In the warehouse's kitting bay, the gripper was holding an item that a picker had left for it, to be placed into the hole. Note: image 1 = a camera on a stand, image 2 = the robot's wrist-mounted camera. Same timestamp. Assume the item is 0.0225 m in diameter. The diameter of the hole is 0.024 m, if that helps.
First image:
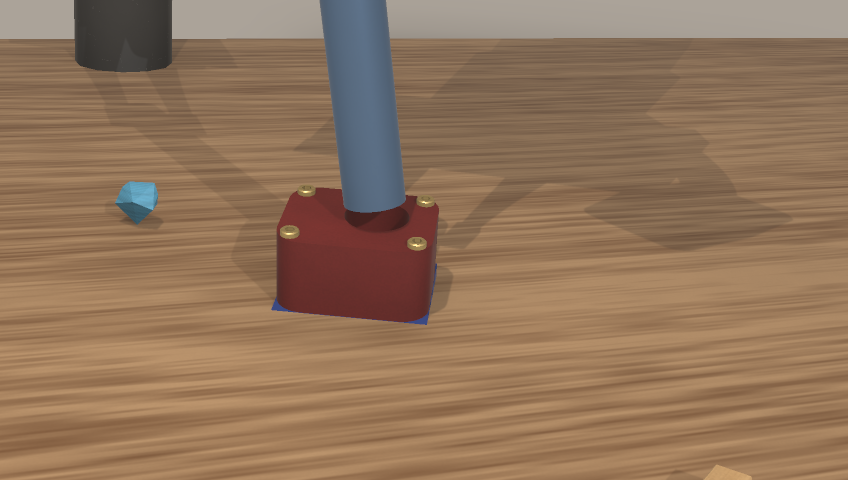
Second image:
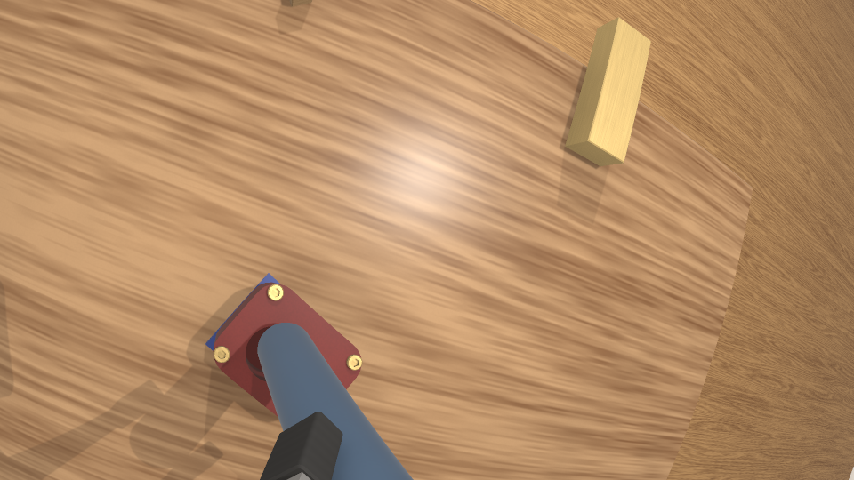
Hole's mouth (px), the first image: (376, 216)
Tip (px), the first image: (374, 201)
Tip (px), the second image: (285, 349)
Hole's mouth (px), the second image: (273, 354)
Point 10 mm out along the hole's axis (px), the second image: (276, 359)
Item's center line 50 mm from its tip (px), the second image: (312, 404)
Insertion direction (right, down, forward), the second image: [-0.41, 0.06, 0.91]
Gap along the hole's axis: 8 mm
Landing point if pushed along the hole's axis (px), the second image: (282, 346)
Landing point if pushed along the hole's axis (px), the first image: (374, 222)

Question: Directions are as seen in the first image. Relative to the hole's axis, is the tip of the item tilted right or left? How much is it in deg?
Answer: Right, 8.1°

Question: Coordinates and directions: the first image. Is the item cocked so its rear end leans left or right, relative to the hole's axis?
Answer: Left

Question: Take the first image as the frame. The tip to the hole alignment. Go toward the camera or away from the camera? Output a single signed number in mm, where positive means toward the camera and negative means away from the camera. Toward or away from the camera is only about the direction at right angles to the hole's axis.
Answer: -5

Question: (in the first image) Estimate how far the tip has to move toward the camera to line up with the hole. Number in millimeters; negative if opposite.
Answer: -5

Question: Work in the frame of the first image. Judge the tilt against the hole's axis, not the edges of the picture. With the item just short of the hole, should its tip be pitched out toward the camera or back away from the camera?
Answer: Back away from the camera

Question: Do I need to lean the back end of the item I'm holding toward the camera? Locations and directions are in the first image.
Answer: Yes.

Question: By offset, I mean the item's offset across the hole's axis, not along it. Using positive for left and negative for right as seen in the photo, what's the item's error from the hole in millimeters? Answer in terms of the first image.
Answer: +1 mm

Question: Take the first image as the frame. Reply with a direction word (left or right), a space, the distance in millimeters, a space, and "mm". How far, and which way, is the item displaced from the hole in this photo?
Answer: left 1 mm

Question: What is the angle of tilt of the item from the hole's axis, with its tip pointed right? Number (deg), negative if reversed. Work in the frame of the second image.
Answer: -2.2

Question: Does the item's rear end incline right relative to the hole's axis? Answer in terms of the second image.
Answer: Yes
